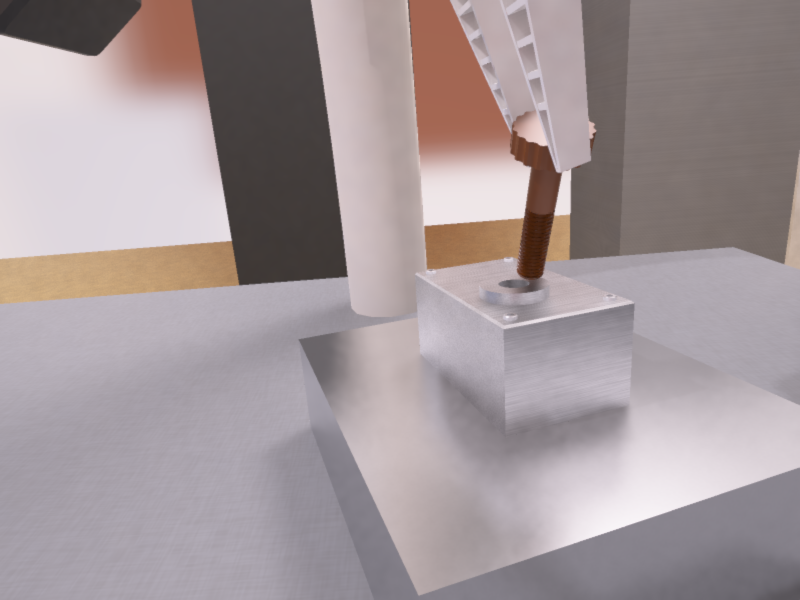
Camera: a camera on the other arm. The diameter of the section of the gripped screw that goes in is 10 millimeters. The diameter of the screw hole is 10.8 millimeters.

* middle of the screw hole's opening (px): (513, 283)
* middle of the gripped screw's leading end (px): (529, 271)
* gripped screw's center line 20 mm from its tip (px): (537, 227)
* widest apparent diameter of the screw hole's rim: 31 px
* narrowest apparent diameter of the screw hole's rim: 8 px
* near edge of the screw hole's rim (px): (513, 287)
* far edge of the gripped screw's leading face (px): (530, 263)
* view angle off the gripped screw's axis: 49°
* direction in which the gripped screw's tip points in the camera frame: [0.04, 0.71, 0.70]
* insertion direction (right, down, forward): [0.08, 0.95, 0.29]
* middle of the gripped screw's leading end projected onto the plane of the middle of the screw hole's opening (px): (529, 277)

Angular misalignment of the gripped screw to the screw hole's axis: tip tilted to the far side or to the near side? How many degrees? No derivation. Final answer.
27° to the far side

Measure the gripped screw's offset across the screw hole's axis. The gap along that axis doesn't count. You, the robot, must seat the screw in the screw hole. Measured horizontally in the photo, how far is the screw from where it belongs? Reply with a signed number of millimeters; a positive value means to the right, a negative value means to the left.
+6 mm

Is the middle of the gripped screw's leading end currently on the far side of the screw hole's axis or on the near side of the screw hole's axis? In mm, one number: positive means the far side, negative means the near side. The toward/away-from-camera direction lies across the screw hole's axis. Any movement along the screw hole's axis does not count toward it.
8

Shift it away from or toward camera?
Toward

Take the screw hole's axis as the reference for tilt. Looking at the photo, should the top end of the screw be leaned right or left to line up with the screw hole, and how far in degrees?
Left, 7°

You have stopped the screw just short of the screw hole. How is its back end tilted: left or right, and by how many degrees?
Right, 7°
